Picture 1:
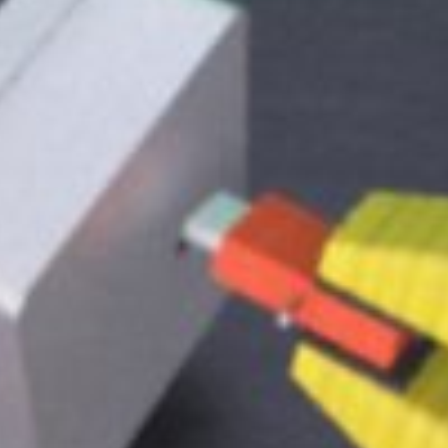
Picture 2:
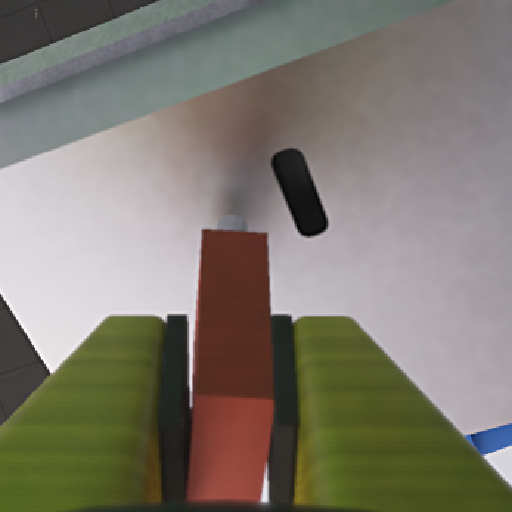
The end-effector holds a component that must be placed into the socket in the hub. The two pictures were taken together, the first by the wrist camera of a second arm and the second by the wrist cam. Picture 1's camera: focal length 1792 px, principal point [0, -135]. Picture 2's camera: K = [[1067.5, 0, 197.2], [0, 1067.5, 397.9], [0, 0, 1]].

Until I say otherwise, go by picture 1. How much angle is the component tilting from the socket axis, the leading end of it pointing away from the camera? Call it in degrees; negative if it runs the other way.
0.0
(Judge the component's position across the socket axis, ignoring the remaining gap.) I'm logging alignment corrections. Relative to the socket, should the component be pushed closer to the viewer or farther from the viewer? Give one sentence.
It should be pushed farther from the viewer.
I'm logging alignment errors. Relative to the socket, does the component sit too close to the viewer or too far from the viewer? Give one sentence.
It sits too close to the viewer.
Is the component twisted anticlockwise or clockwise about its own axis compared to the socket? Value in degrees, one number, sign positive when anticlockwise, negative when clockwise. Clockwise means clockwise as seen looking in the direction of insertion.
-25.5
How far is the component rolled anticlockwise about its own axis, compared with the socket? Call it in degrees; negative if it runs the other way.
-25.5
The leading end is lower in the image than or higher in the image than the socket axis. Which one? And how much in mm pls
higher, 2 mm
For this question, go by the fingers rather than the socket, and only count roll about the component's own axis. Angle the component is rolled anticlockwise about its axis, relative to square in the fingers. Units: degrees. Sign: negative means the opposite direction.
-4.2
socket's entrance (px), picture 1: [196, 225]
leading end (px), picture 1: [202, 213]
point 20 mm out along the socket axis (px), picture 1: [308, 284]
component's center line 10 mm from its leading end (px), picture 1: [259, 243]
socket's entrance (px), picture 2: [300, 193]
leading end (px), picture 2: [229, 256]
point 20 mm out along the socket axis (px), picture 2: [309, 290]
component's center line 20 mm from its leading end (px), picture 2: [228, 359]
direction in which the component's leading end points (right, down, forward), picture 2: [0.02, -0.65, 0.76]
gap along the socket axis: 3 mm
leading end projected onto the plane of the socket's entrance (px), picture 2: [229, 242]
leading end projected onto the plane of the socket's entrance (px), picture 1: [184, 204]
